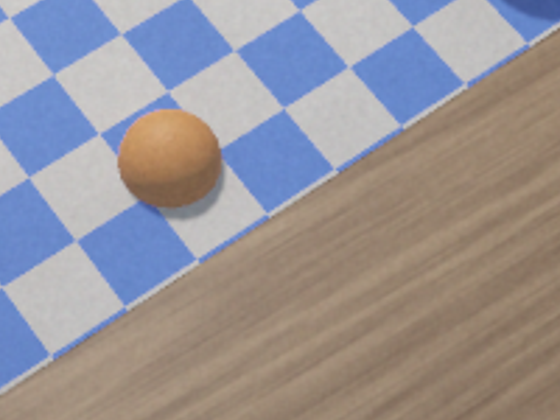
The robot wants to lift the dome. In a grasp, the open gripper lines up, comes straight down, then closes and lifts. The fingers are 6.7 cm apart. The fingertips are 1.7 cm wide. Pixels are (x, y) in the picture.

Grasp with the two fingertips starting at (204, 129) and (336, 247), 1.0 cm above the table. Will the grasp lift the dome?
No.
